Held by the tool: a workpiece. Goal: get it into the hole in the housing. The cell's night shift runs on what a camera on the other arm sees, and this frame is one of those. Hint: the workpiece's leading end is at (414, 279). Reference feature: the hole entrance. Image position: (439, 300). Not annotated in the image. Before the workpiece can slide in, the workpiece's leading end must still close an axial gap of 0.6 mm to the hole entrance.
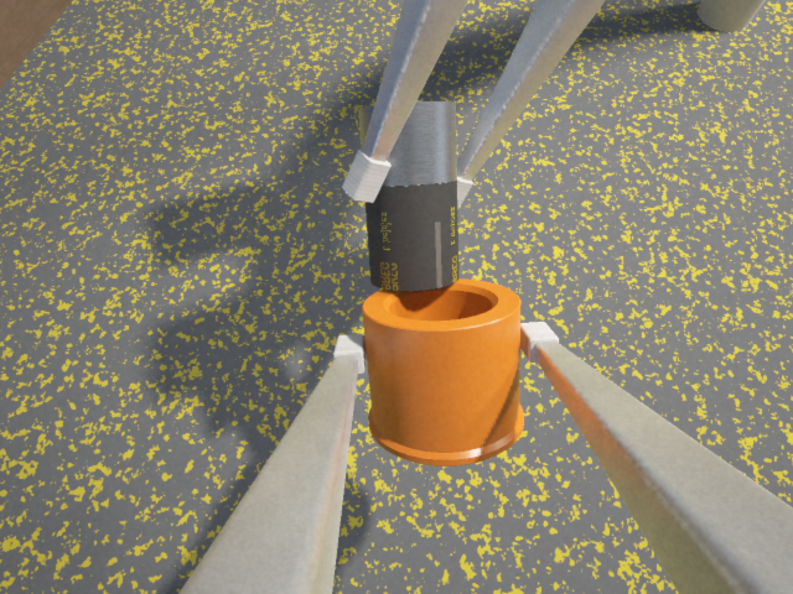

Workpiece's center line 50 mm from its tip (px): (408, 140)
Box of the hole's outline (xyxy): [388, 285, 492, 318]
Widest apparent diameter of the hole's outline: 104 px
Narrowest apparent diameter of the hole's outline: 33 px
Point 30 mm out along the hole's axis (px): (436, 208)
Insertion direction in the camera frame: [0.07, 0.95, 0.31]
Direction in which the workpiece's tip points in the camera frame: [0.06, 0.96, 0.28]
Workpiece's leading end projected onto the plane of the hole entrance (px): (414, 281)
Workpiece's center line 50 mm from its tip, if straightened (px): (406, 140)
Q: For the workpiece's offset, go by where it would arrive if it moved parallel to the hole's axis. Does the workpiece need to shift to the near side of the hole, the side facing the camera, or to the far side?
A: near
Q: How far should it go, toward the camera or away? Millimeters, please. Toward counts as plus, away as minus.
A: +23.5 mm
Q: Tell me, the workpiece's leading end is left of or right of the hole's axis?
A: Left
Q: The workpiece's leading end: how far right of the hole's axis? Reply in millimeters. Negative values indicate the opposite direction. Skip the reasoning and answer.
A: -8.5
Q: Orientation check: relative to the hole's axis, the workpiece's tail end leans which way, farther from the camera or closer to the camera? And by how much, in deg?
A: Farther, 1.8 deg
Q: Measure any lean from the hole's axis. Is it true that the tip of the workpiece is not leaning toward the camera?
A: No
